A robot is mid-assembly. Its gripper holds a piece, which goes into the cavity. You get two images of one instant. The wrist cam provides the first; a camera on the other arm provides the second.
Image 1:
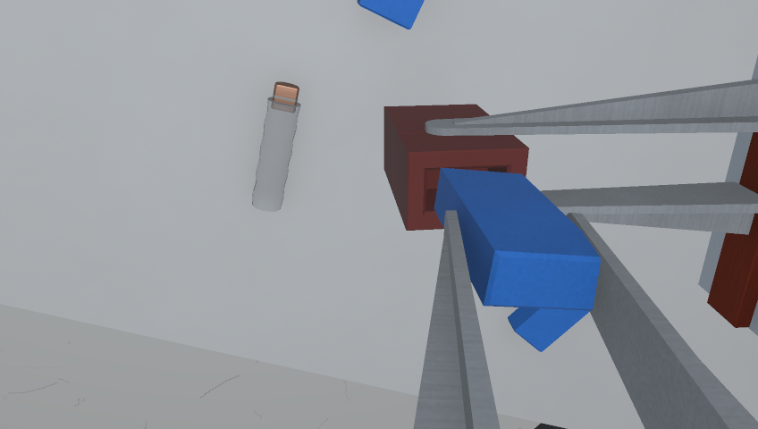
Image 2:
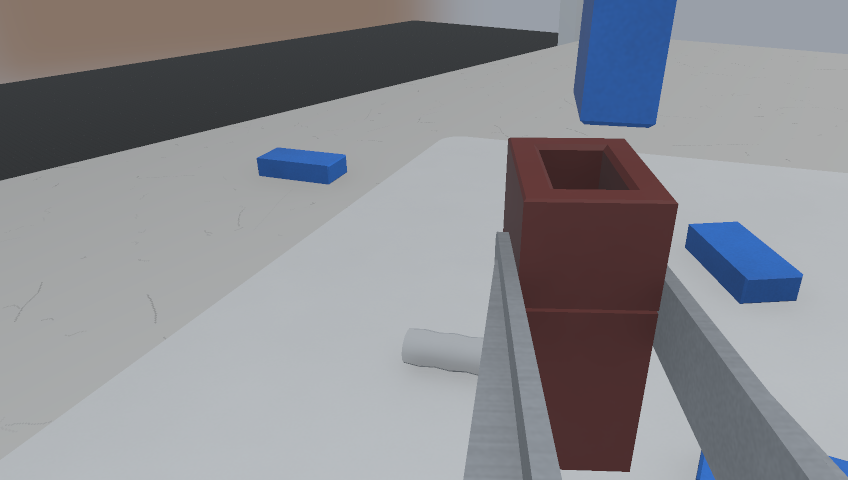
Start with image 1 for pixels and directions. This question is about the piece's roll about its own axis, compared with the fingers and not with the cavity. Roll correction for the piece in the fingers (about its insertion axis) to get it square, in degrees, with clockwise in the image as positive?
-6°

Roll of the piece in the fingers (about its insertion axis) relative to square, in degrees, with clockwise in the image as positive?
6°

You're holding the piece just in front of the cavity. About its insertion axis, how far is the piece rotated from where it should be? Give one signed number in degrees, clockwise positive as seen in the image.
+7°

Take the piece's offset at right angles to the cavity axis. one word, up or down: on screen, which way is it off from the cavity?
up
